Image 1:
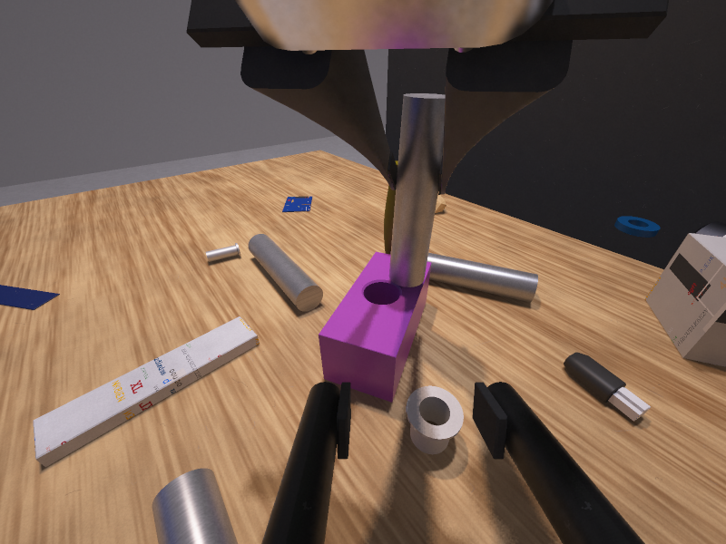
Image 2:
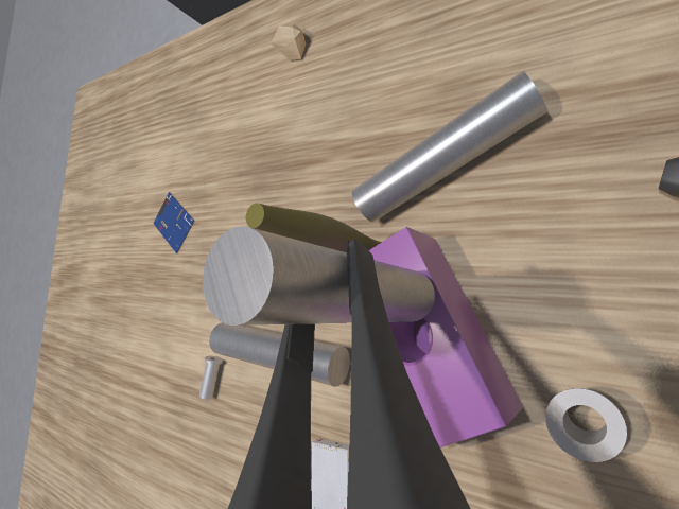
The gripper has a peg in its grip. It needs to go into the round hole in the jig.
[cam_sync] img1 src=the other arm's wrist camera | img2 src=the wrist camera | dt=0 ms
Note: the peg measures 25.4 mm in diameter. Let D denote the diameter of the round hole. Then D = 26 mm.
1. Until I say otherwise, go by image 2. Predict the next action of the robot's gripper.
Move the peg 20 mm toward the bottom of the picture and 6 mm away from the viewer. Then slide it straight in.
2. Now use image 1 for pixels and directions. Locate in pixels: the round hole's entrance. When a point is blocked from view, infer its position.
[381, 291]
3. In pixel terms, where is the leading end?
[406, 276]
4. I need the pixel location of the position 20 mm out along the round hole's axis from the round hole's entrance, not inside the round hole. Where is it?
[382, 268]
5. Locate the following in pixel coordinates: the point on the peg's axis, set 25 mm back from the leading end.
[410, 246]
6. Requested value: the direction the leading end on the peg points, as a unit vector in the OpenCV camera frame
[-0.02, 0.82, 0.57]
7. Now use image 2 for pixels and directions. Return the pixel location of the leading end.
[409, 295]
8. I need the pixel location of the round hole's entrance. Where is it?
[405, 336]
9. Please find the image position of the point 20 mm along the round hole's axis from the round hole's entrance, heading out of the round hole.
[387, 338]
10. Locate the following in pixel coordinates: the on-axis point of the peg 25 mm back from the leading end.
[387, 293]
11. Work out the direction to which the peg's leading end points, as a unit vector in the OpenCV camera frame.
[0.54, 0.13, 0.83]
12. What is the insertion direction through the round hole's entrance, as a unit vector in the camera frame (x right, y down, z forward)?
[0.56, 0.12, 0.82]
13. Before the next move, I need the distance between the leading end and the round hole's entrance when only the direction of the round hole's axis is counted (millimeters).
6
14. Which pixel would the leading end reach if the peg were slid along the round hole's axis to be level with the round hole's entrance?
[414, 296]
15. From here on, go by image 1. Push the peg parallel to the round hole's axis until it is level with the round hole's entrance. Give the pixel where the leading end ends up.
[405, 282]
